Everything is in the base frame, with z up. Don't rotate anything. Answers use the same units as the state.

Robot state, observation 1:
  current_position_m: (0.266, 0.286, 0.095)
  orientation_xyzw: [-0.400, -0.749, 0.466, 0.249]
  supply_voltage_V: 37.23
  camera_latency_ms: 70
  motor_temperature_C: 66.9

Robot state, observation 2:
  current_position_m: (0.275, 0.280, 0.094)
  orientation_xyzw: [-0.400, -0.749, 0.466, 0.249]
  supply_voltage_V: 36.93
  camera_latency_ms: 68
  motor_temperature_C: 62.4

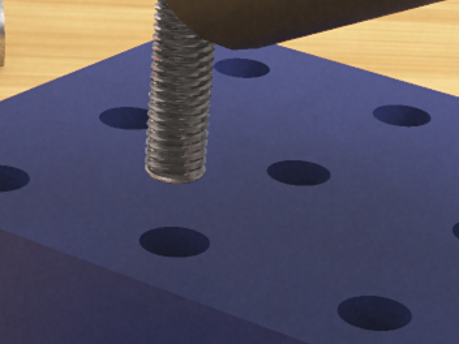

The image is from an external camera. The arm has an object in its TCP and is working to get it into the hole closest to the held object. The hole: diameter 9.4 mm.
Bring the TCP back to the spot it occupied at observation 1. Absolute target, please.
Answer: (0.266, 0.286, 0.095)

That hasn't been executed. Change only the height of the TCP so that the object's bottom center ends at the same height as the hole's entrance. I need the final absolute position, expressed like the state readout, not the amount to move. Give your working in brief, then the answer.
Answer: Now at (0.275, 0.280, 0.094)
Move by (0.000, 0.000, -0.010)
x: 0.275 + 0.000 = 0.275
y: 0.280 + 0.000 = 0.280
z: 0.094 - 0.010 = 0.084
=> (0.275, 0.280, 0.084)
